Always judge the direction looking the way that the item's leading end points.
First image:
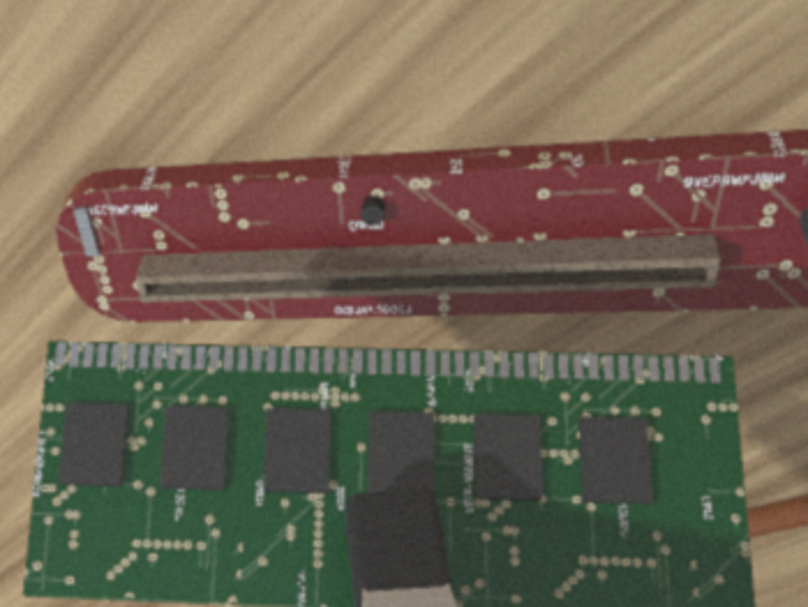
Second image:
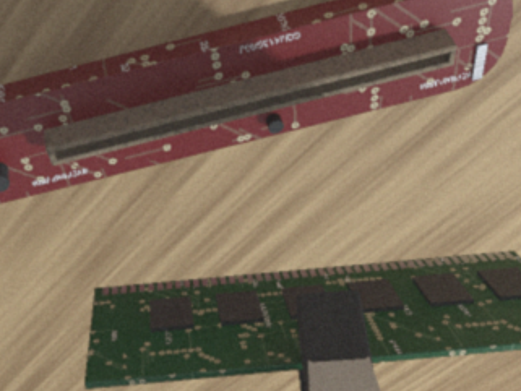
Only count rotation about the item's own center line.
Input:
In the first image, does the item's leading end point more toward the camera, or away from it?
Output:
away
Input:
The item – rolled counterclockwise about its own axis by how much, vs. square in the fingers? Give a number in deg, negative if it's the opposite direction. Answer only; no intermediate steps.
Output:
-4
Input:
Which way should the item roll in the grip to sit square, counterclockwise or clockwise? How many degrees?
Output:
counterclockwise, 4 degrees
